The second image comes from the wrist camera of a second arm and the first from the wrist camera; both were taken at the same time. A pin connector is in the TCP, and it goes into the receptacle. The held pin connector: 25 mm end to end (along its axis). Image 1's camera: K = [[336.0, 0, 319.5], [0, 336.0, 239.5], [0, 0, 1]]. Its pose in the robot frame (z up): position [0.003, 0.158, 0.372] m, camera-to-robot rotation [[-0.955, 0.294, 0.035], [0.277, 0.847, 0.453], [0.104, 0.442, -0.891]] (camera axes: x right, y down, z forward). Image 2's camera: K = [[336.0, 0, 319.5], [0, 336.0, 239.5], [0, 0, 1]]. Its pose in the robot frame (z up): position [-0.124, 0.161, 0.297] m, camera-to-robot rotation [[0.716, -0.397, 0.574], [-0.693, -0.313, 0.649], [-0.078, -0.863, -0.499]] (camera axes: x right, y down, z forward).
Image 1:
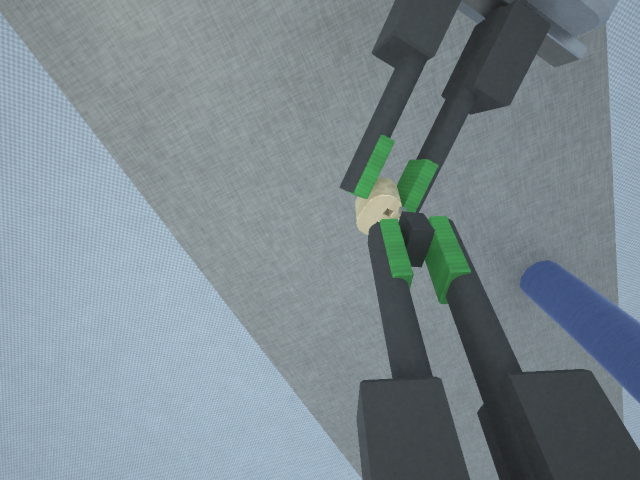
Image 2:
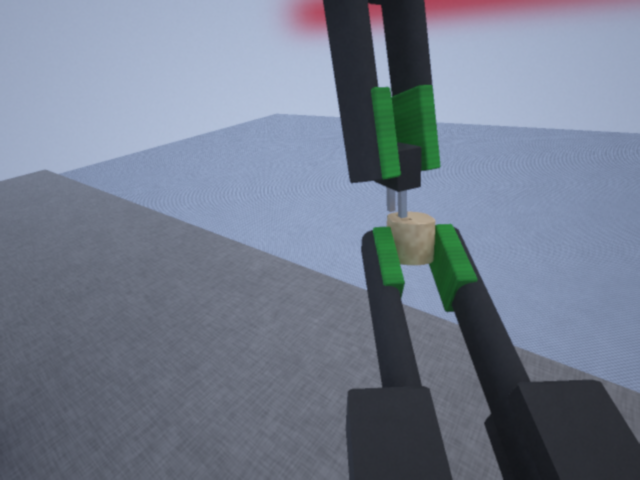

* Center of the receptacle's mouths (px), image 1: x=383, y=219
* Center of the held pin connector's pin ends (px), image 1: x=398, y=217
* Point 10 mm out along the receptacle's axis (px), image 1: x=385, y=233
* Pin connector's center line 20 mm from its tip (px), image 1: x=413, y=241
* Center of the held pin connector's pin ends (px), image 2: x=396, y=213
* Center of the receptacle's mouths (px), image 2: x=403, y=217
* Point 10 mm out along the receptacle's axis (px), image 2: x=404, y=191
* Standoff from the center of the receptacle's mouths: 2.6 mm
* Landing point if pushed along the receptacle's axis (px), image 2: x=396, y=220
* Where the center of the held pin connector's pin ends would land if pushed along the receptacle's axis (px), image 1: x=398, y=213
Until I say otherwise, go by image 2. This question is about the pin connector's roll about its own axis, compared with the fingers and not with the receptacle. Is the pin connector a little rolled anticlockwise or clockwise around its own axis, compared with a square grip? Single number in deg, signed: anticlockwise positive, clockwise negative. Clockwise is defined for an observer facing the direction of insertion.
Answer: -11.6
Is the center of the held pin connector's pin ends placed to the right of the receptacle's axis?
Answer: No
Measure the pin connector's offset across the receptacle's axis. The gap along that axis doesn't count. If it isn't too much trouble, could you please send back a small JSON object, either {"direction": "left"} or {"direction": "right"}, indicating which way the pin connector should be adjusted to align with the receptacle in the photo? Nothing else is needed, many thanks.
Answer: {"direction": "right"}
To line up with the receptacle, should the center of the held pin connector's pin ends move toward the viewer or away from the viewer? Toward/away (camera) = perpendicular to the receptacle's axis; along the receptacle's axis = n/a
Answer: Away
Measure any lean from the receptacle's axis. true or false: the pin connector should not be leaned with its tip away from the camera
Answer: true
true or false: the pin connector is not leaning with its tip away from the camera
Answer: false
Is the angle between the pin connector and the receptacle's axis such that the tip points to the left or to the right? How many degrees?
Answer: Right, 1.6°
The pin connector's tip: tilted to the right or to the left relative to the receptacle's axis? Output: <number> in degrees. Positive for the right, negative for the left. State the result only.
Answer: 1.6
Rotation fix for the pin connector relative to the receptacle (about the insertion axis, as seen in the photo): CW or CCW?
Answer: CW
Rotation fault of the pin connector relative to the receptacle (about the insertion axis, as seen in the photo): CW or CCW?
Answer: CCW
